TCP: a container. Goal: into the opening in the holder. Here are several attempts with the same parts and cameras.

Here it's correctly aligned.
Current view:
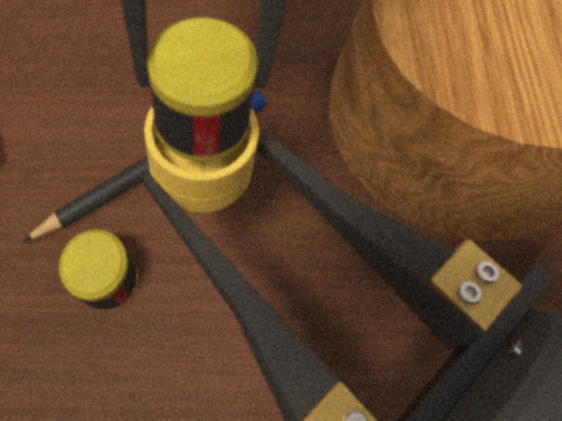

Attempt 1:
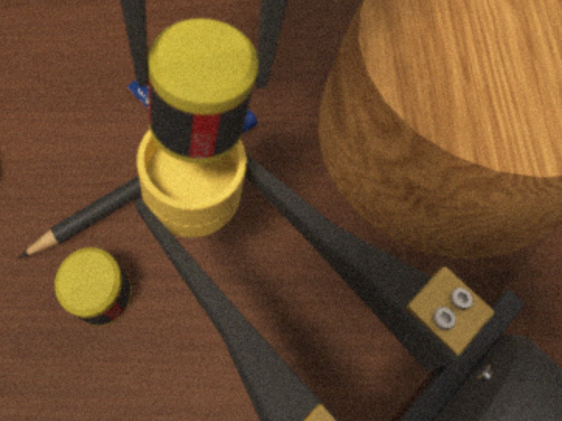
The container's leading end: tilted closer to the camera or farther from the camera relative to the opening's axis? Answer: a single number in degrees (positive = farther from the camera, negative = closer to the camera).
-3
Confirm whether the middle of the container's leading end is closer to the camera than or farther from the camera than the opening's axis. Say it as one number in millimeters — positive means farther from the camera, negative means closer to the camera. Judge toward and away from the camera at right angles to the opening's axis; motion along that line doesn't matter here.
2.4
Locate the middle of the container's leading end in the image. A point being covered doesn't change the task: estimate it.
[195, 125]

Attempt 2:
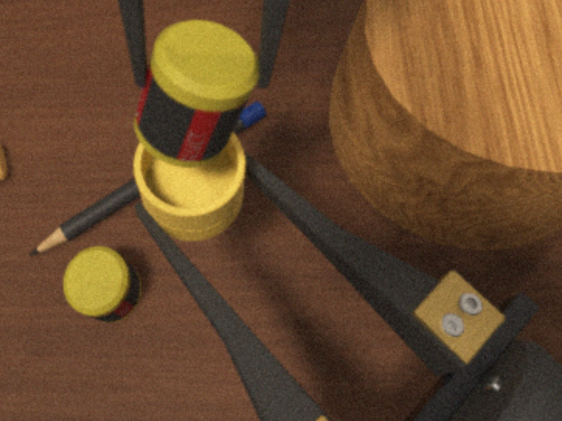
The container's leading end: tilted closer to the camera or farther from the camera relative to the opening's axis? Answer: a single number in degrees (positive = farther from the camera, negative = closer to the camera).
-9
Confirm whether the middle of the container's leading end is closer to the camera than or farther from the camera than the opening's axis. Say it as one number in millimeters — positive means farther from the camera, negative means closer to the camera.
3.7
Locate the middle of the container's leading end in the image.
[179, 131]
